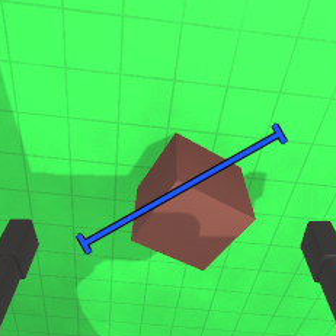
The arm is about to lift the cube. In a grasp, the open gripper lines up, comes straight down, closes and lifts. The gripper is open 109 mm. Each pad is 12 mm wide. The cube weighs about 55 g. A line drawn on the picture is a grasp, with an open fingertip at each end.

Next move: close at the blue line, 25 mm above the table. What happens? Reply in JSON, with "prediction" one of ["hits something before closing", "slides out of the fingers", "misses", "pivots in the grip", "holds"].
{"prediction": "holds"}
